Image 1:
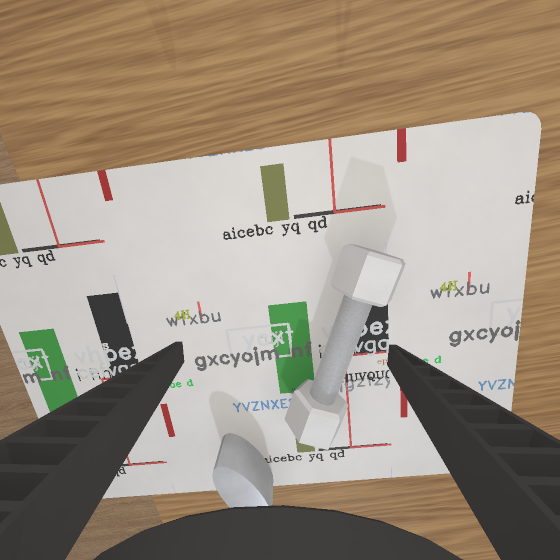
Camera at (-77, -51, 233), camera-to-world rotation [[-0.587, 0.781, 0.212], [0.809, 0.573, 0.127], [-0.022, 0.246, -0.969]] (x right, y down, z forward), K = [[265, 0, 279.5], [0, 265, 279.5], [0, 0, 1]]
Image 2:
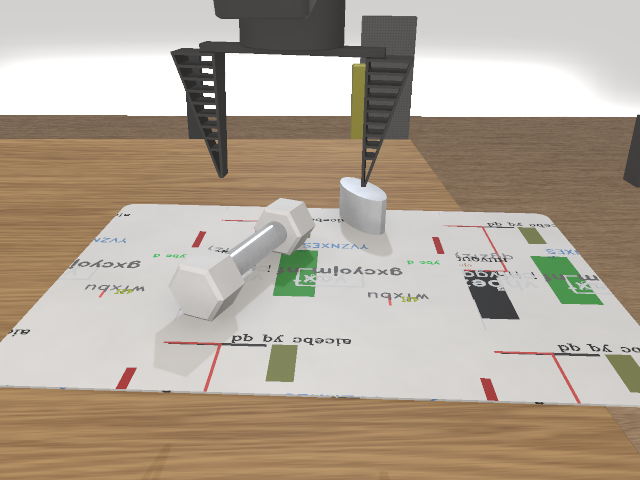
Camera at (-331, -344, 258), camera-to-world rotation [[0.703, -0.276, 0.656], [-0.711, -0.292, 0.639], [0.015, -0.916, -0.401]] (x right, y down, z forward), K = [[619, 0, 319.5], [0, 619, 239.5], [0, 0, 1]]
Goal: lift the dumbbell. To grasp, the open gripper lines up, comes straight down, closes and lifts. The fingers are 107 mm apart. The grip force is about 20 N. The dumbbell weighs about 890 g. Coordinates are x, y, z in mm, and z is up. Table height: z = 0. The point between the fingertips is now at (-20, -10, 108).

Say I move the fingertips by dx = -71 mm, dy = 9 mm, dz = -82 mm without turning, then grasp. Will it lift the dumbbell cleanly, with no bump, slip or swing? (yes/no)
no
